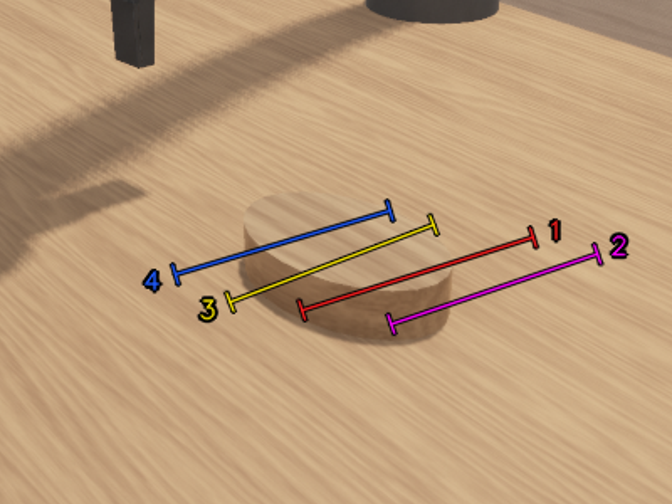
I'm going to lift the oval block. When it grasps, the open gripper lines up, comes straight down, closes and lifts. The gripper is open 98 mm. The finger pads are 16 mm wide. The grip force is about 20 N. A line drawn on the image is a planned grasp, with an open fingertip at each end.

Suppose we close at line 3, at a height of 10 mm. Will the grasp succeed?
Yes.
